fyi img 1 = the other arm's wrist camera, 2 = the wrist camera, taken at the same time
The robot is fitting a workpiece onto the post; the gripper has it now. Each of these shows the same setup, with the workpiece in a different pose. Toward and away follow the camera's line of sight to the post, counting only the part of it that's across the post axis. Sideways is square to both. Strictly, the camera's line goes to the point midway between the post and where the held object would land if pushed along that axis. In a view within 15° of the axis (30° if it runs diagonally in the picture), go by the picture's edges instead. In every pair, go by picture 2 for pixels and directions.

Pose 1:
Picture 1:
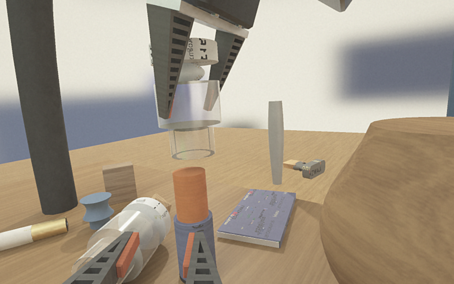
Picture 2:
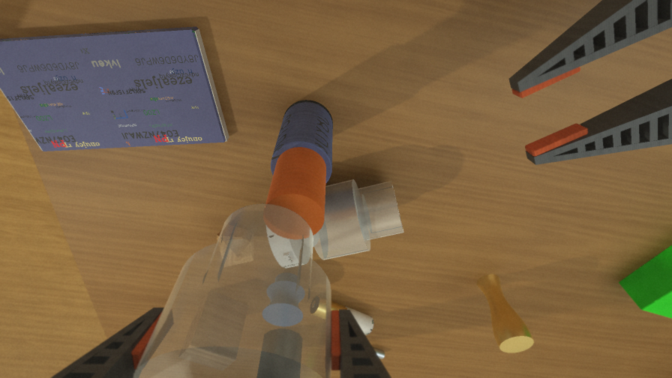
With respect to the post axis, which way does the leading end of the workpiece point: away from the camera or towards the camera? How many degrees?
0 deg
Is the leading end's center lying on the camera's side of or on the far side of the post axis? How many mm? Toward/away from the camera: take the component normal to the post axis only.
2.2 mm to the far side
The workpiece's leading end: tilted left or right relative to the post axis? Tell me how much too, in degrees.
1 deg left
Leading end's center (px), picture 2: [268, 238]
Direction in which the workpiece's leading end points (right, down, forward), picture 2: [-0.01, -0.60, 0.80]
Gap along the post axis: 11.7 mm

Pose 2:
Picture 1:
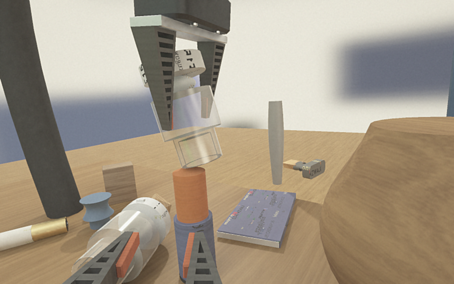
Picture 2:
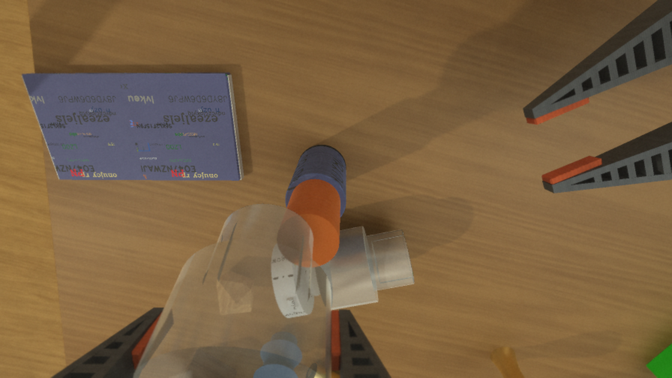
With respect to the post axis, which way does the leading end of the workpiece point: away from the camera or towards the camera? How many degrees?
12 deg towards
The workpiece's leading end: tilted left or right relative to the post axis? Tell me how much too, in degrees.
6 deg left
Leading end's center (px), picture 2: [268, 238]
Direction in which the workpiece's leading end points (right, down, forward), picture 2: [-0.01, -0.60, 0.80]
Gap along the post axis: 4.6 mm

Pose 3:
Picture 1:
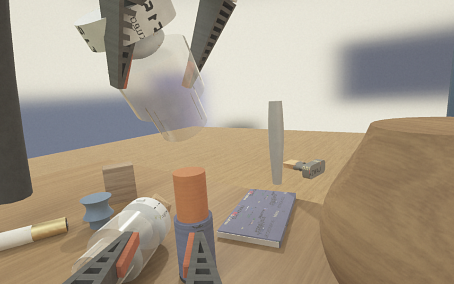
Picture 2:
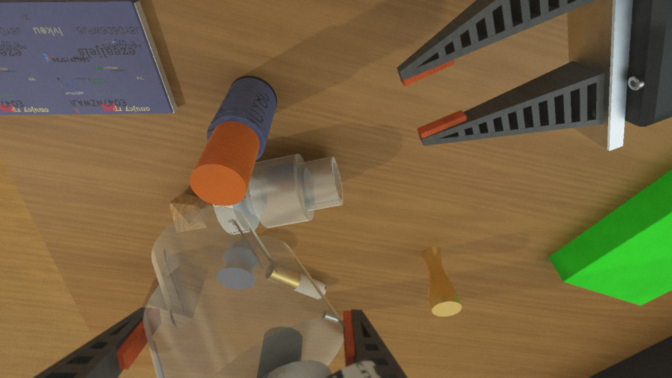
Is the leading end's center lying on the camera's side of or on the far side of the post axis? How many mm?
5.4 mm to the camera's side
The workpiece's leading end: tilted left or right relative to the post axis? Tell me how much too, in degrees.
30 deg left
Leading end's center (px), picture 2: [204, 244]
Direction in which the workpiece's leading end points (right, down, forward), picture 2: [-0.56, -0.56, 0.61]
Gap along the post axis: 37.4 mm
